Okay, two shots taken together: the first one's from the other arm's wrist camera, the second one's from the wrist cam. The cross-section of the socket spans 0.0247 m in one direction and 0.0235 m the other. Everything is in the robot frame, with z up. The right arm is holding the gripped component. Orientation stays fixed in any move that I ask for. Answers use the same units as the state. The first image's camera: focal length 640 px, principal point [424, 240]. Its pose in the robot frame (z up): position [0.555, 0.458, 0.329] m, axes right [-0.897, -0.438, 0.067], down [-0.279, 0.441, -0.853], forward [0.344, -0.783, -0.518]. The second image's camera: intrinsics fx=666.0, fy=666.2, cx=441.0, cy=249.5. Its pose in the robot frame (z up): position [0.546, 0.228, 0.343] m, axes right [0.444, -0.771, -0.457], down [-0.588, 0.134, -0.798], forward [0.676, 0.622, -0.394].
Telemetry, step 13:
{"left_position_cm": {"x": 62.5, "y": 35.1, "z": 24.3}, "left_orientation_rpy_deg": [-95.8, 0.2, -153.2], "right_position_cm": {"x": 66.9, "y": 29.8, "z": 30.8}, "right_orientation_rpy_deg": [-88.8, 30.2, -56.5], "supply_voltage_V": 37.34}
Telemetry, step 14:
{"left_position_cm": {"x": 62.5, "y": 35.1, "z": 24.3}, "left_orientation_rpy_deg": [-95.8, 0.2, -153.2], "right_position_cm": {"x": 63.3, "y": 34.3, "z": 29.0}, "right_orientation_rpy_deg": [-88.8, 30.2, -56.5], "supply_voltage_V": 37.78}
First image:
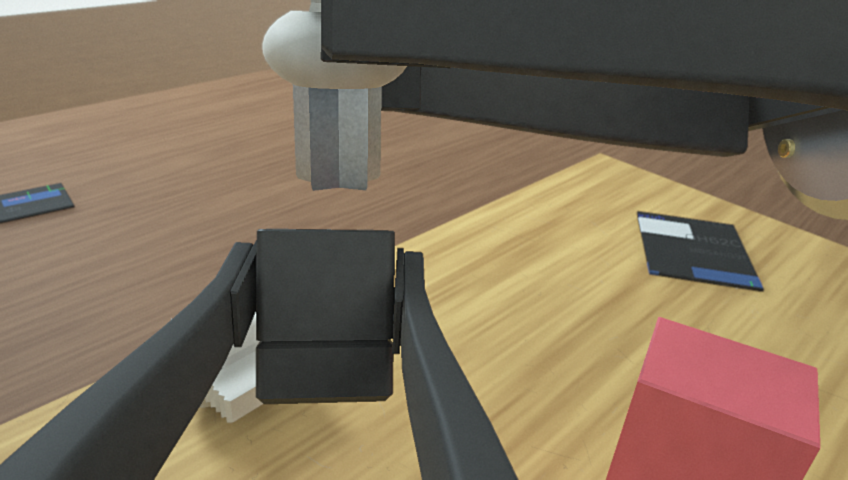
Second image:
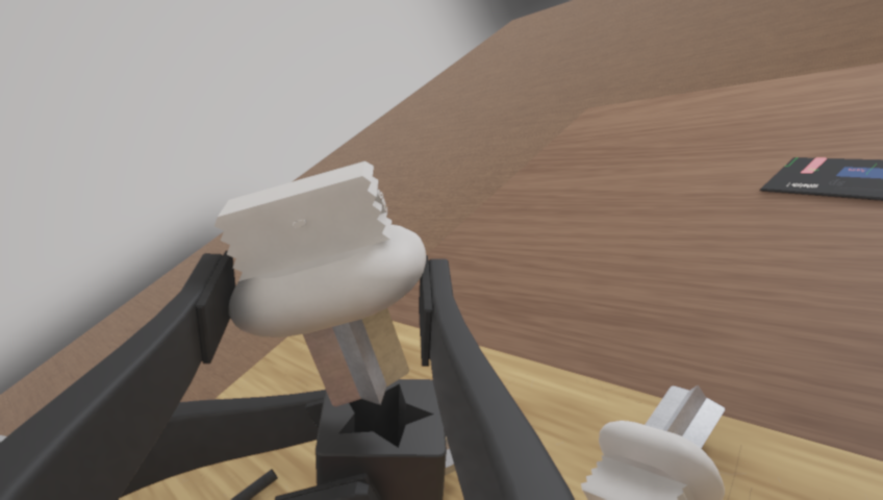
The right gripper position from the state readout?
{"x": 63.3, "y": 34.3, "z": 29.0}
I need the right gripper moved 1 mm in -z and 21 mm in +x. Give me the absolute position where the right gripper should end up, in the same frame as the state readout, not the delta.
{"x": 65.4, "y": 34.3, "z": 28.9}
